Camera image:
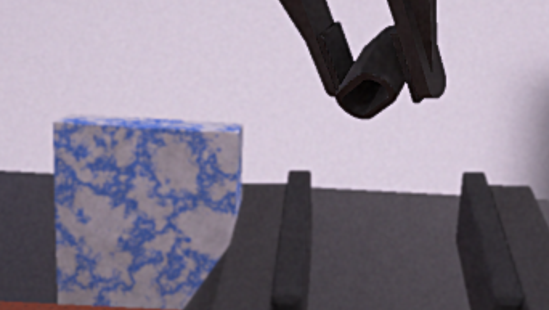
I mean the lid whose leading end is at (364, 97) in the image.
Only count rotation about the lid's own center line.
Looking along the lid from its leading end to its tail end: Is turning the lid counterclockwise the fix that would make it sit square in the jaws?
no
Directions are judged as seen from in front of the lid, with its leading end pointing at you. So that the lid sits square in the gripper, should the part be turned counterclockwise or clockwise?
clockwise
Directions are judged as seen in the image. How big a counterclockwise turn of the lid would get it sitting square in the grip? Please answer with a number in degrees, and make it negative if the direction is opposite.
-31
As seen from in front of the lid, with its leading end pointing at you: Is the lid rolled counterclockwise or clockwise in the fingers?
counterclockwise
